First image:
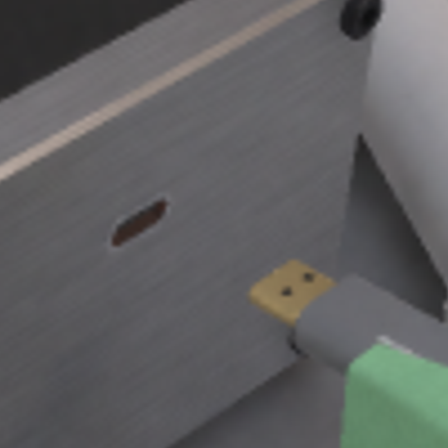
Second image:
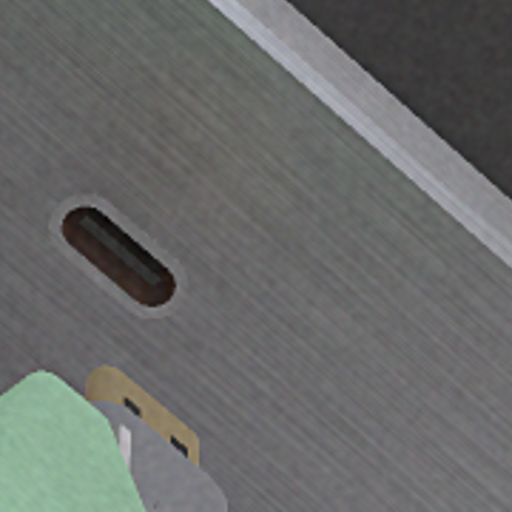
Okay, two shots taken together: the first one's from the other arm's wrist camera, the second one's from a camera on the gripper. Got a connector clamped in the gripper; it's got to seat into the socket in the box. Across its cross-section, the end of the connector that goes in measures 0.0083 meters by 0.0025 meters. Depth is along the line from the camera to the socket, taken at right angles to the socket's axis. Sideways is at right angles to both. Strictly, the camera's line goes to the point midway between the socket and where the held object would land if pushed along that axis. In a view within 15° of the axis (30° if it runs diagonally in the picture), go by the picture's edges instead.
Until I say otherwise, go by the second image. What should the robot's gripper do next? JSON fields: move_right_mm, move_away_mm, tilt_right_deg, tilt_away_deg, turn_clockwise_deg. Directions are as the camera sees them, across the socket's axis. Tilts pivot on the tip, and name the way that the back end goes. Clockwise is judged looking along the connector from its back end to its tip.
{"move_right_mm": -3.3, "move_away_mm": -1.8, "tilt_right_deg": -3, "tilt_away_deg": 3, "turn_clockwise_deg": 0}
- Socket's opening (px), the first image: (139, 222)
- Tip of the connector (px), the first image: (271, 280)
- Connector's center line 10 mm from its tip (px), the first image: (348, 323)
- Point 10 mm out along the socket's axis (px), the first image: (209, 269)
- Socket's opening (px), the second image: (118, 256)
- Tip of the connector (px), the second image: (142, 413)
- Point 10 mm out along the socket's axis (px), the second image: (103, 331)
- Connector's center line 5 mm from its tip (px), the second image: (140, 455)
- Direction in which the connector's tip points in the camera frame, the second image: [0.00, -0.22, 0.98]
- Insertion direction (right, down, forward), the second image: [0.06, -0.25, 0.97]
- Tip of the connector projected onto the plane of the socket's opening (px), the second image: (162, 289)
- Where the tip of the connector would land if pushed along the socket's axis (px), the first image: (161, 207)
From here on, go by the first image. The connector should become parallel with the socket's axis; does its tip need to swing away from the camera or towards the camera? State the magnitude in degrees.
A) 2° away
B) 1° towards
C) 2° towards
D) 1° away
C
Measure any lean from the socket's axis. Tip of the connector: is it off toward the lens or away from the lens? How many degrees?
Away from the lens, 2°
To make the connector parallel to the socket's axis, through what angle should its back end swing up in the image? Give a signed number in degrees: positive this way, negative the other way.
-4
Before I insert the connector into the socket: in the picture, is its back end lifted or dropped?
Lifted
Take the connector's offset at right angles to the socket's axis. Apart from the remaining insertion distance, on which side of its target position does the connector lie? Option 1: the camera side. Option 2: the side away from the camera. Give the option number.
2
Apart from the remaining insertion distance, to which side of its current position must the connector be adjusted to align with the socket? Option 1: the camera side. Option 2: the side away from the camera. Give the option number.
1
